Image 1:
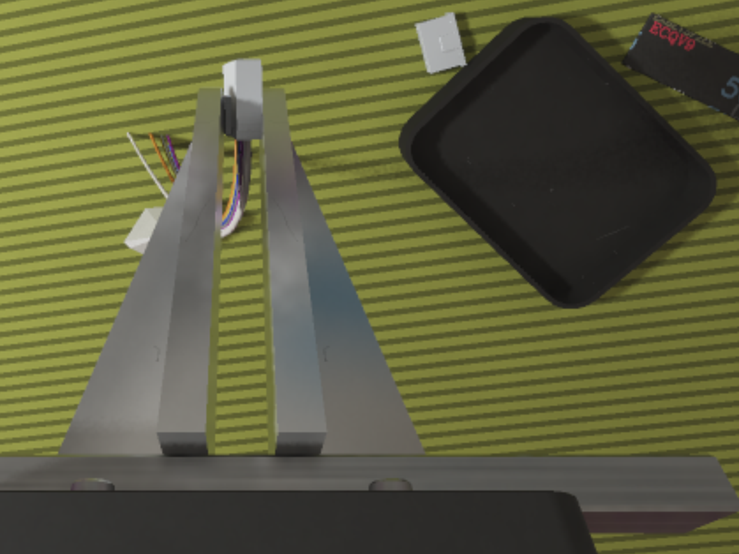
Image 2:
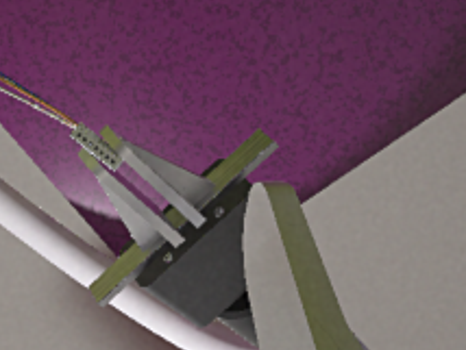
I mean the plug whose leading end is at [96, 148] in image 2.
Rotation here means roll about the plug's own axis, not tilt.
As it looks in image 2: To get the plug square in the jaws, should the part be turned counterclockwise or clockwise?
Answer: Clockwise
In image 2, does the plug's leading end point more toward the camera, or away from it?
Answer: Toward
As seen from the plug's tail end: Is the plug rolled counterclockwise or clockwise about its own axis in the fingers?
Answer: Clockwise
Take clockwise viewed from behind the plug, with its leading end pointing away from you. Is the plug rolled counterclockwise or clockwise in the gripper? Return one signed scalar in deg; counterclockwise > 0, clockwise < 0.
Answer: -8
